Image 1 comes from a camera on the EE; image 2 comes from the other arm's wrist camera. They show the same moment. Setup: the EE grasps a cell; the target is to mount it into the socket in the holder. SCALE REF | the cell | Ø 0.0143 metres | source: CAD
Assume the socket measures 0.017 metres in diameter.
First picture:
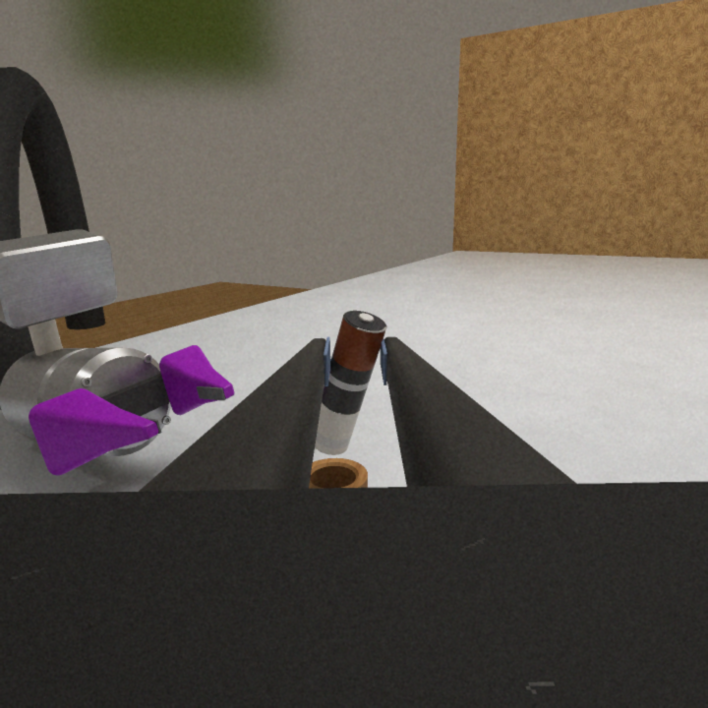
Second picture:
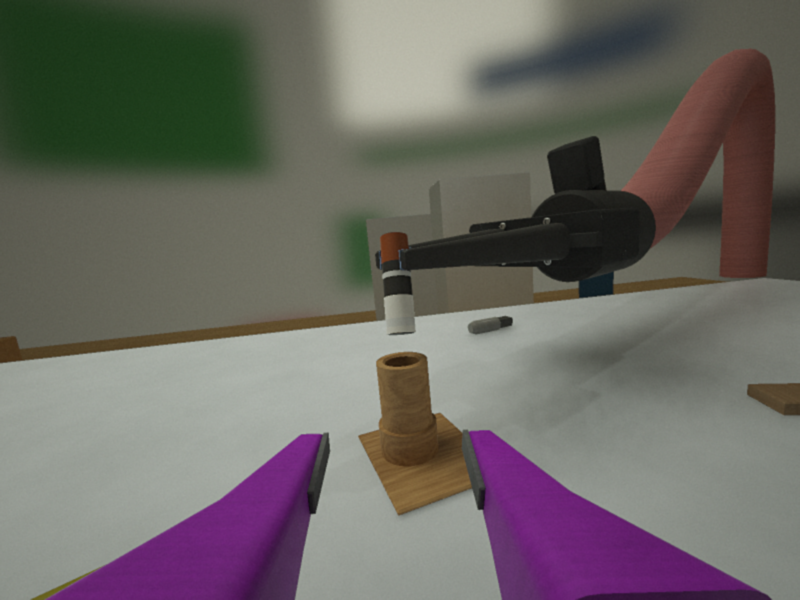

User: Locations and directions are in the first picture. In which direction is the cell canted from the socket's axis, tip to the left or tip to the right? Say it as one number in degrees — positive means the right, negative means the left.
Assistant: -15
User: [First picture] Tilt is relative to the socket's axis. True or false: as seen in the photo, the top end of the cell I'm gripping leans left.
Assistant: False
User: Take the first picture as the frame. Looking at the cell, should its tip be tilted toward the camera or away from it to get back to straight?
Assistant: toward
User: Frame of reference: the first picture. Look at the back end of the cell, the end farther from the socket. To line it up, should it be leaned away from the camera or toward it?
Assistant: Away
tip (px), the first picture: (328, 442)
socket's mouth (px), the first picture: (332, 474)
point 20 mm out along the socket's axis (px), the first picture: (331, 424)
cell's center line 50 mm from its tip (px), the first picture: (365, 320)
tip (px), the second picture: (401, 333)
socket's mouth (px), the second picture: (401, 359)
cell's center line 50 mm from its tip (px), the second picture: (393, 236)
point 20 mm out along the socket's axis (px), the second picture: (397, 320)
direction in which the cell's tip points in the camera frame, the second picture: [0.08, 0.98, -0.18]
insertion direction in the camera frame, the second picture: [0.09, 0.98, 0.17]
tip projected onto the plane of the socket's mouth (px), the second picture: (403, 360)
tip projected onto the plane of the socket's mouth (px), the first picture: (329, 475)
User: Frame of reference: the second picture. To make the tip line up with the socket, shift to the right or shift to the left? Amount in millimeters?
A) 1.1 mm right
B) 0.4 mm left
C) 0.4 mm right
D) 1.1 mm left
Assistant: D
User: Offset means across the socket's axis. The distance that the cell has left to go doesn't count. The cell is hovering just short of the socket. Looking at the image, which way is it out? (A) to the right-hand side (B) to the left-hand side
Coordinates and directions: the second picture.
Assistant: A
